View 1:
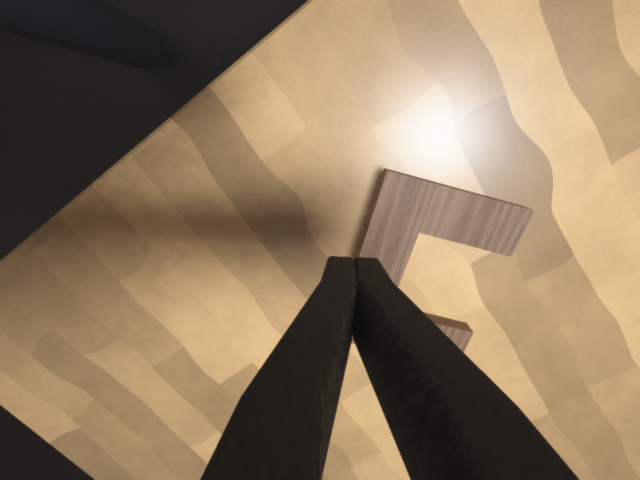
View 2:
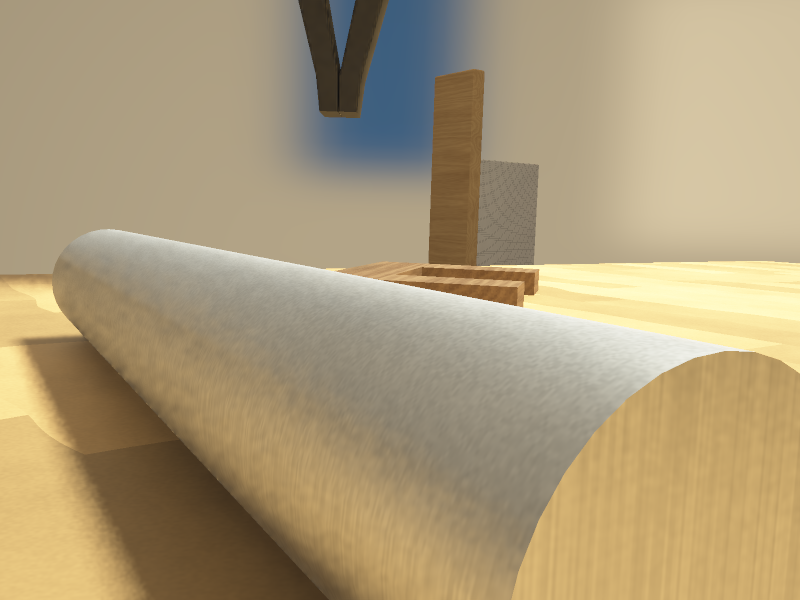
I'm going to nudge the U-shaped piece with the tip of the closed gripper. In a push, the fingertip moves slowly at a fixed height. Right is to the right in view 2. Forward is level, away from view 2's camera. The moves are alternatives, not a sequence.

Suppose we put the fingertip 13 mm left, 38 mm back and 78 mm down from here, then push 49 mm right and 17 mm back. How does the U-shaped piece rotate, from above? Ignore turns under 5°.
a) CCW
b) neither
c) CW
a

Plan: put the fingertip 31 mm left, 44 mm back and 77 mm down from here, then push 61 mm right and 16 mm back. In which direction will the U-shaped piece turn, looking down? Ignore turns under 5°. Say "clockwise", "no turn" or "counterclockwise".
counterclockwise

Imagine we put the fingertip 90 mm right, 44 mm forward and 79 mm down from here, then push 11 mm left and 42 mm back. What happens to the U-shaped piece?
It slides, and turns clockwise by about 10° (seen from above).

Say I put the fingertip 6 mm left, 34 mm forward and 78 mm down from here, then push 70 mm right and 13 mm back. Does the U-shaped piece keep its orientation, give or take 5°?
No.

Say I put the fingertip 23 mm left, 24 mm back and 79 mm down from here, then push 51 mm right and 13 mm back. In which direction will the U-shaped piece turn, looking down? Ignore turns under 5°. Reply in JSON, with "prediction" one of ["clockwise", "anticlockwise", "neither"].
{"prediction": "anticlockwise"}

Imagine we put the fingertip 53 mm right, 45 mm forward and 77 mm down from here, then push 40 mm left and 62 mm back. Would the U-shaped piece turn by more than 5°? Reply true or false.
true
